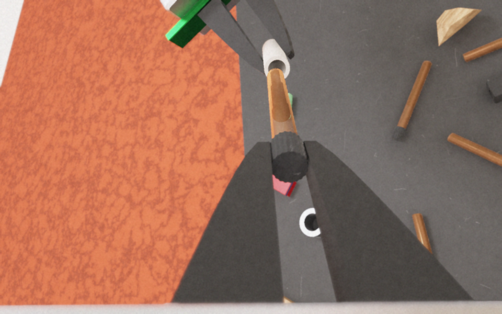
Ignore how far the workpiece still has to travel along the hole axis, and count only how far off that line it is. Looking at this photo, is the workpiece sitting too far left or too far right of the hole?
It's sitting too far left.

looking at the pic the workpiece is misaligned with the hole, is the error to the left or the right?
to the left

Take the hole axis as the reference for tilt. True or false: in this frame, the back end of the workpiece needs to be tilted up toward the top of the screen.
True

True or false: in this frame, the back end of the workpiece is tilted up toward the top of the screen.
False

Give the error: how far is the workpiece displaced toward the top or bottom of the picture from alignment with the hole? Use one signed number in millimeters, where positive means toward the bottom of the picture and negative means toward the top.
+0.8 mm
